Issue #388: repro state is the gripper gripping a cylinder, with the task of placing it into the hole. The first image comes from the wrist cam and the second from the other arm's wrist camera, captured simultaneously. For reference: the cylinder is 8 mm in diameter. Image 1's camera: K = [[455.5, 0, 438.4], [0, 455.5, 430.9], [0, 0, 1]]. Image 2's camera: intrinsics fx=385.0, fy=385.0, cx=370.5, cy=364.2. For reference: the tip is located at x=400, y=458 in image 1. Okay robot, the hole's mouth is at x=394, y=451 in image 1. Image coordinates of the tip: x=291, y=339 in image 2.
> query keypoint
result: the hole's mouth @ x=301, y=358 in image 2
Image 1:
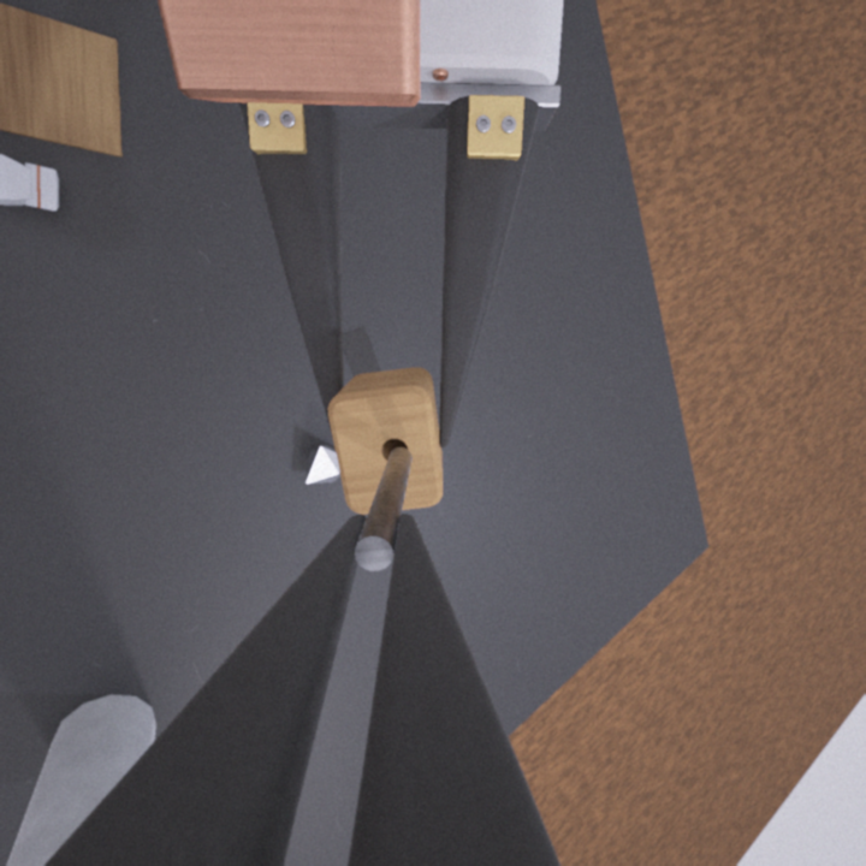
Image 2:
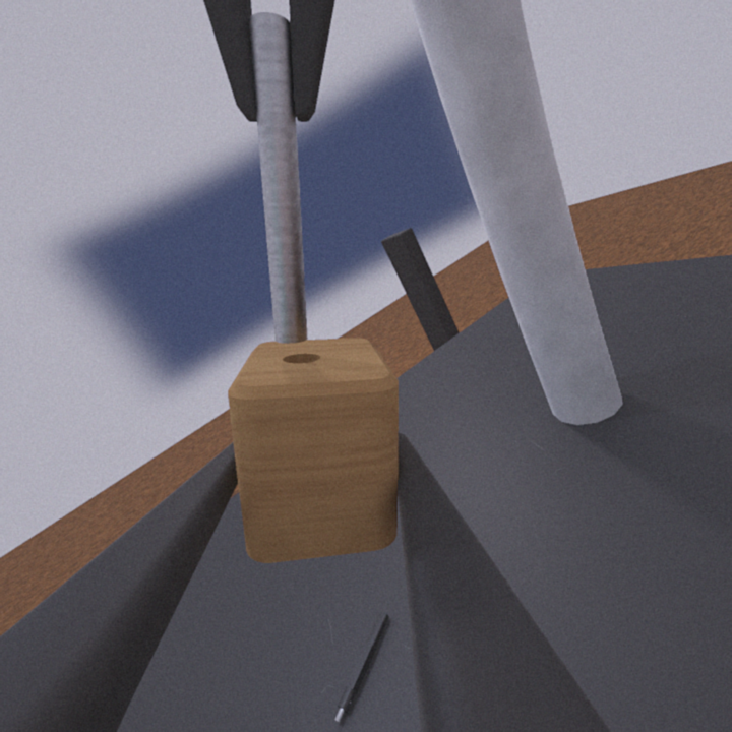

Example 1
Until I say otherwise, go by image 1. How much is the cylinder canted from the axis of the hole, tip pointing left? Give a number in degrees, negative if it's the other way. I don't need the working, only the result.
-1
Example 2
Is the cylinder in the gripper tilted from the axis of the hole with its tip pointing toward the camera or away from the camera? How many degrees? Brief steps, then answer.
If it were straight, the cylinder would be seen about 21° from end-on
It's seen about 19° from end-on
Its back end leans 21 - 19 = 2° toward the camera, so its tip points away from the camera
Answer: 2° away
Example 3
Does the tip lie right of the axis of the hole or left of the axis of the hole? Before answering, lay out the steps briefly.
Tip at x=400, y=458, hole at x=394, y=451
Gap along the axis ≈ 4.7 mm
Pushed straight in, it lands at x=401, y=453
Its miss has a component of 7.2 px right
Scale that way ≈ 2.85 px/mm
Offset = 7.2 / 2.85 = 2.5 mm
Answer: Right
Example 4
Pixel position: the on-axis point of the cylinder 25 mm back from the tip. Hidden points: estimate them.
x=393, y=485
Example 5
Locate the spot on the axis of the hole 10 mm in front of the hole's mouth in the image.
x=392, y=461
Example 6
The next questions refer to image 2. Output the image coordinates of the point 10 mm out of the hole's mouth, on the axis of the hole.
x=299, y=318
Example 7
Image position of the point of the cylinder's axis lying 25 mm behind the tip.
x=284, y=232
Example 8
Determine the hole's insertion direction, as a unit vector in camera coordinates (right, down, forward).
[0.01, 0.96, 0.28]
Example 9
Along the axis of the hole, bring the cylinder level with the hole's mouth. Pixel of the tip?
x=292, y=357
